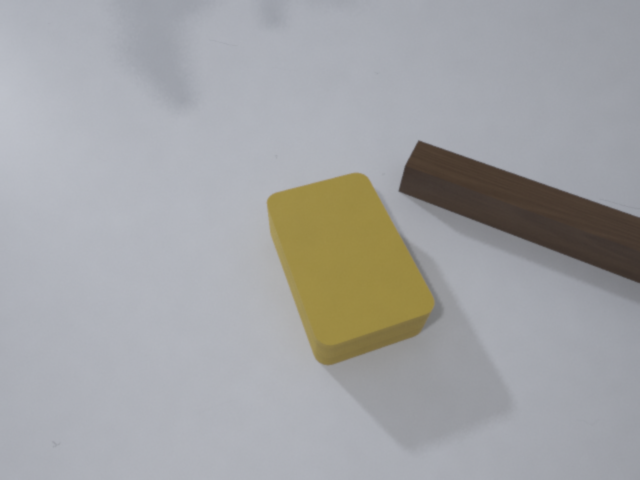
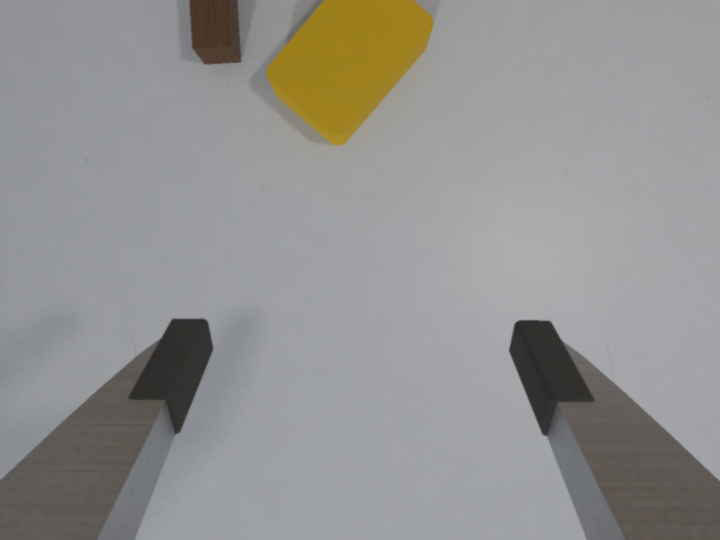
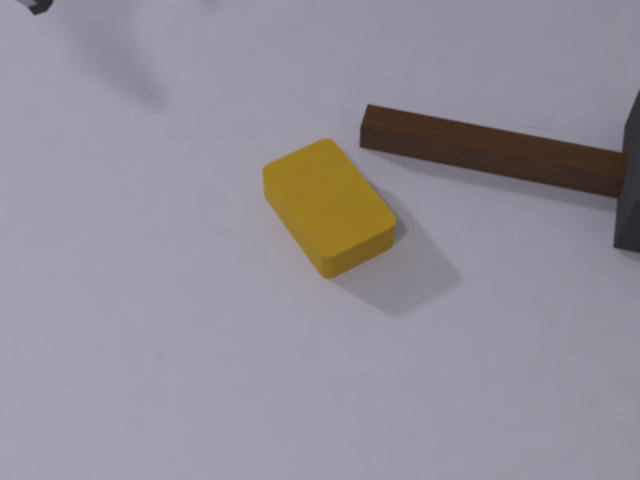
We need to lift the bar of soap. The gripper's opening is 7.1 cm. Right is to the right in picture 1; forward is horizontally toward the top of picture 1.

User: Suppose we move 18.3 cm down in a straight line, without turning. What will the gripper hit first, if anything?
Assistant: The table
